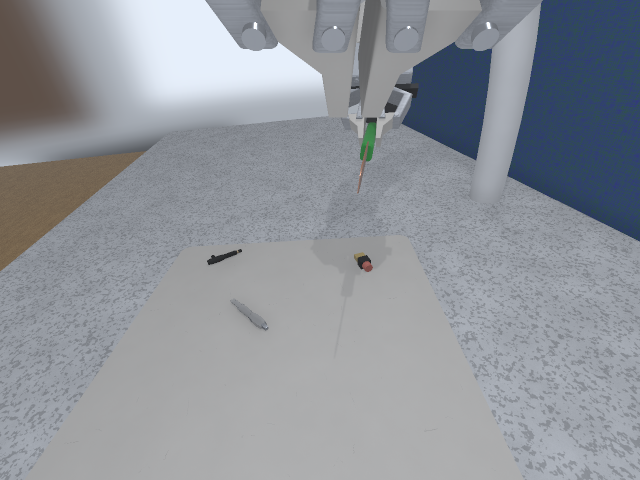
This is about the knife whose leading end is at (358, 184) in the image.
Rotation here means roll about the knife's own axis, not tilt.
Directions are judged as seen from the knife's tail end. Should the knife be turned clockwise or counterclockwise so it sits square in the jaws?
Clockwise

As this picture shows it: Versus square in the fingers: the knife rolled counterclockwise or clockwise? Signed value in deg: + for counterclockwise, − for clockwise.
-7

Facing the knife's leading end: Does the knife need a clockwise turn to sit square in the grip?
No

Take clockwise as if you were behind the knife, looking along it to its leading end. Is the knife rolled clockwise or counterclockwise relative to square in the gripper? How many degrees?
7° counterclockwise
